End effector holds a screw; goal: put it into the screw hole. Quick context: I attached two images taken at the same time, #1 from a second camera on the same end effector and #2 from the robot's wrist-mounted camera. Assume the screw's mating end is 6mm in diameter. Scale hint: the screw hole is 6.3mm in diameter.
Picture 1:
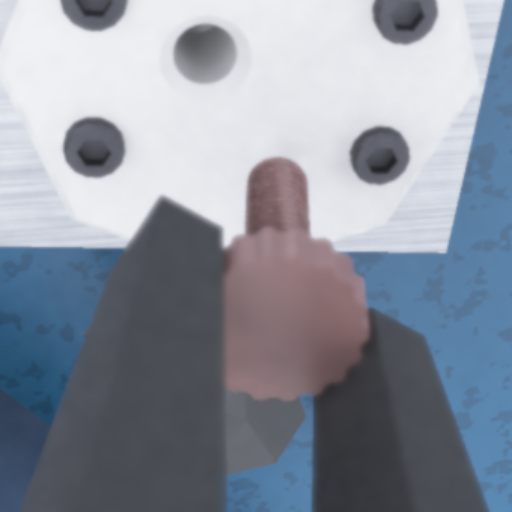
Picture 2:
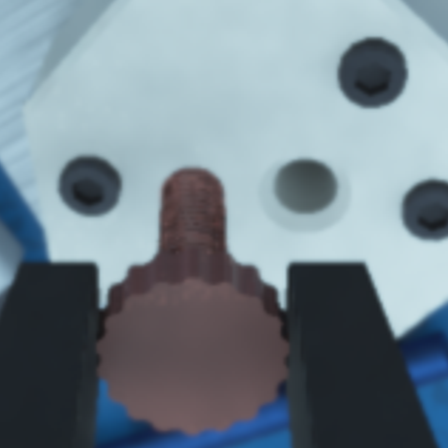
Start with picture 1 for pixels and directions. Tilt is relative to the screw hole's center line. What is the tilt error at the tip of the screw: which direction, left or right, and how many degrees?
Right, 6°
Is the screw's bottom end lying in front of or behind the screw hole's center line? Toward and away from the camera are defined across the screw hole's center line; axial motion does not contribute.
behind
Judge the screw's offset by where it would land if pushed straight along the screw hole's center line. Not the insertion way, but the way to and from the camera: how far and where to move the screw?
9.9 mm closer to the camera
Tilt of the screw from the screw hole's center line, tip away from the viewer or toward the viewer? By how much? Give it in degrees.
away, 3 degrees
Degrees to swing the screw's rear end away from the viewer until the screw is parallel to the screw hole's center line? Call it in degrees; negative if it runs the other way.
3
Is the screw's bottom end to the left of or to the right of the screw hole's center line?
right
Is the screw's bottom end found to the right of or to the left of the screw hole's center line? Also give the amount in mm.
right, 4.3 mm
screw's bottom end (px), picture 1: (277, 182)
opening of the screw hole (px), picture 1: (206, 60)
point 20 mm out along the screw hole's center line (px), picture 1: (223, 163)
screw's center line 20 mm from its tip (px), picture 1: (278, 302)
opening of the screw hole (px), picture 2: (304, 194)
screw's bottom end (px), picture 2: (192, 194)
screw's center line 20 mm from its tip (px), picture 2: (192, 327)
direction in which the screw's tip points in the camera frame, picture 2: [0.00, -0.61, 0.79]
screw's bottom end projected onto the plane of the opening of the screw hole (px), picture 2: (202, 147)
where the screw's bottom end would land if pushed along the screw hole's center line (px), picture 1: (267, 141)
